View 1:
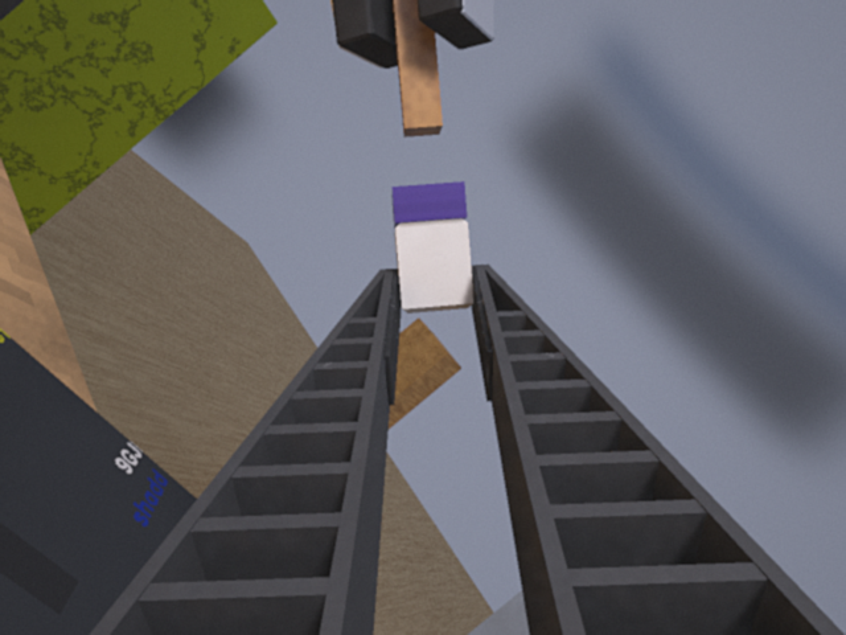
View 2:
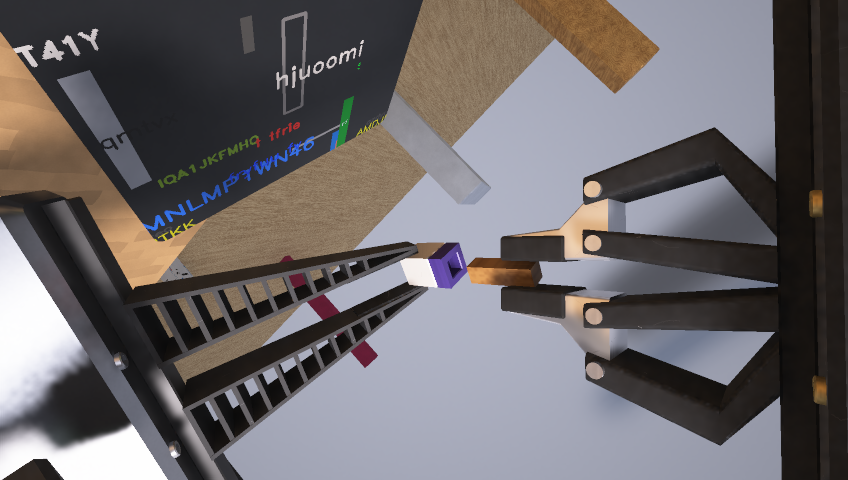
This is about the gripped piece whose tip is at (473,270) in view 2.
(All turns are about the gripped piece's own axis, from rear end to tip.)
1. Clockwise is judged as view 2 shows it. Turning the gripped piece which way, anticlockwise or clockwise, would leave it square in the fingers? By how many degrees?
clockwise, 28 degrees
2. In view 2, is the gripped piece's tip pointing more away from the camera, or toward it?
away
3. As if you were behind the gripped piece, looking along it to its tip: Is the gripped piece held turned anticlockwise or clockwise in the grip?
anticlockwise
